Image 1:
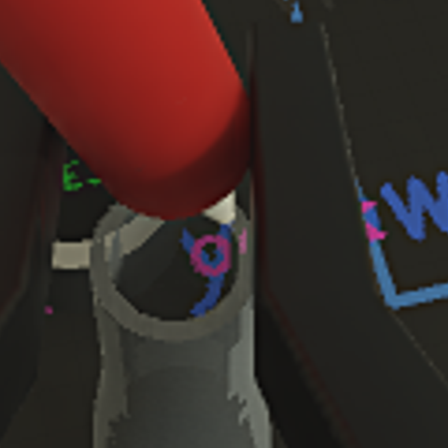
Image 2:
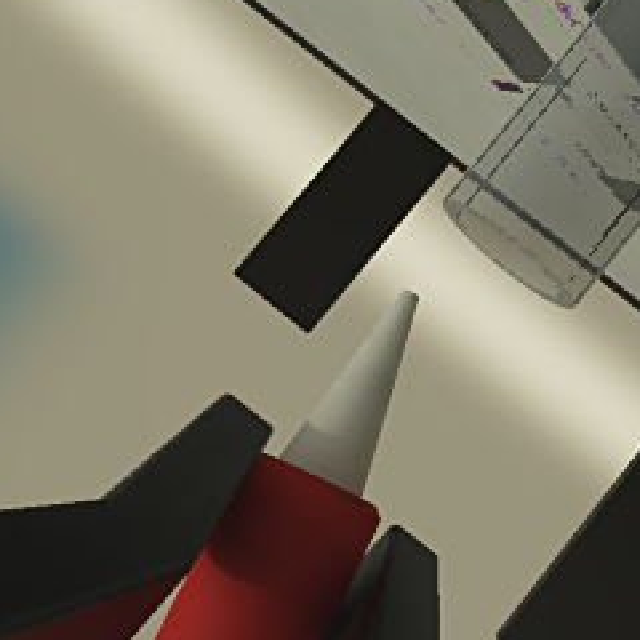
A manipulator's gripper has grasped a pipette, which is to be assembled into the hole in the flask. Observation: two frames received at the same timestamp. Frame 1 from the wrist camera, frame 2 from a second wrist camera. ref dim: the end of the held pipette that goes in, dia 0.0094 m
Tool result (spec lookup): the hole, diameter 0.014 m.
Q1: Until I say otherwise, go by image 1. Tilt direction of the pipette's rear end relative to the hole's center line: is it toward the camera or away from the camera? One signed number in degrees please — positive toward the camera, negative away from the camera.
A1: 9
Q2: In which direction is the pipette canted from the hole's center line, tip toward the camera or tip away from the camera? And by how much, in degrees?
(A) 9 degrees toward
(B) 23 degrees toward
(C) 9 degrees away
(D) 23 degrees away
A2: C
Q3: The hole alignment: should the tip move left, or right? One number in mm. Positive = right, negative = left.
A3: -5
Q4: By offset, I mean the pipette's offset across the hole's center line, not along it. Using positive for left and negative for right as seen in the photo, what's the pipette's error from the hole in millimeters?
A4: -5 mm
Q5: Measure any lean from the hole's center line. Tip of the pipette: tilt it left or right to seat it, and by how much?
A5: Left by 12°
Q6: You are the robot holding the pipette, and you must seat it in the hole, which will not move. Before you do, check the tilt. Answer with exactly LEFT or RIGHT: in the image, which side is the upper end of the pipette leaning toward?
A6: LEFT
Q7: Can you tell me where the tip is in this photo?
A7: (225, 214)
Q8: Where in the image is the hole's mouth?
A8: (174, 257)
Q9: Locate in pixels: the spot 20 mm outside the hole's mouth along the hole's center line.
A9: (170, 164)
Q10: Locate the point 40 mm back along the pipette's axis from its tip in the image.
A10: (123, 57)
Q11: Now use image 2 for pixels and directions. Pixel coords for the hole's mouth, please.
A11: (507, 254)
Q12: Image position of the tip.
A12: (411, 294)
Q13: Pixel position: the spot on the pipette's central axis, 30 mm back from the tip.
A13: (280, 557)
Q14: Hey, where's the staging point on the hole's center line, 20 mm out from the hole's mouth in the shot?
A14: (389, 400)
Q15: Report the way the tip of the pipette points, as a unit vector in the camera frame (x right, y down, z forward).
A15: [0.42, -0.88, 0.21]
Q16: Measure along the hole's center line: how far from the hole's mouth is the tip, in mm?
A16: 10 mm
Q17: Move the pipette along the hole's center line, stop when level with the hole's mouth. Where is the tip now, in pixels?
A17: (470, 222)
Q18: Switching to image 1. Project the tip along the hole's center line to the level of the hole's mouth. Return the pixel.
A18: (224, 258)
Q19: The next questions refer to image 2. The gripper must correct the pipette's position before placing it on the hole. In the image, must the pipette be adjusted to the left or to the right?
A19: To the right
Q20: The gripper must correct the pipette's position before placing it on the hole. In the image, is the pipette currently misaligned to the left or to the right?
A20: To the left
